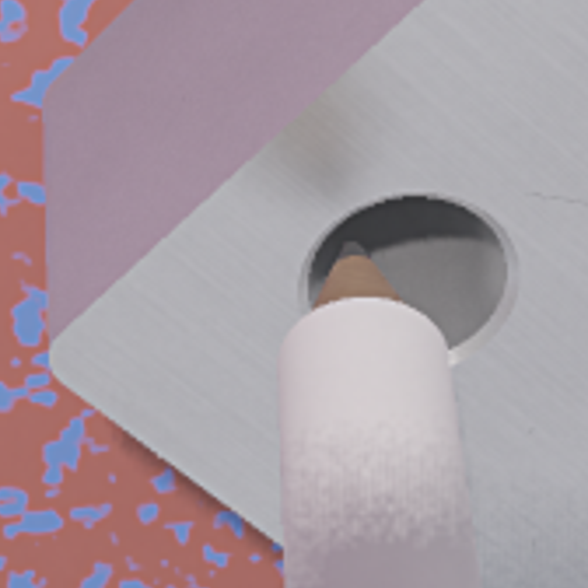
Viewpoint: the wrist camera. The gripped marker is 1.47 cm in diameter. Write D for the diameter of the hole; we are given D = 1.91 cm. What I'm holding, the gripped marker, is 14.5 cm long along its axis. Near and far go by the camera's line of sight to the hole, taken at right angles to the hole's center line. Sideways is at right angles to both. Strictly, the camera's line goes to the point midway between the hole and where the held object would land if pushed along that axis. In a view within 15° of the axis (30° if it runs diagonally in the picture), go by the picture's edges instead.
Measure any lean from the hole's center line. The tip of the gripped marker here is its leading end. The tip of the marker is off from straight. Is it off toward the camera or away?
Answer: toward

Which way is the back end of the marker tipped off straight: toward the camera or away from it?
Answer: The back end is tipped away from the camera.

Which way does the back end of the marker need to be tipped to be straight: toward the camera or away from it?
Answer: The back end needs to be tipped toward the camera.

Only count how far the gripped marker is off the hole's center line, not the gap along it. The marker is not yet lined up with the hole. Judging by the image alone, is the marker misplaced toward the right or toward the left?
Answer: Toward the left

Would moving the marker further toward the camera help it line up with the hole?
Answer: No

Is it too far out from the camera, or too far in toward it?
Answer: Too far in toward the camera, 9 mm.

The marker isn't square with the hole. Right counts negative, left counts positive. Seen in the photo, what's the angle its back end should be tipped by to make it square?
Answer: -5°
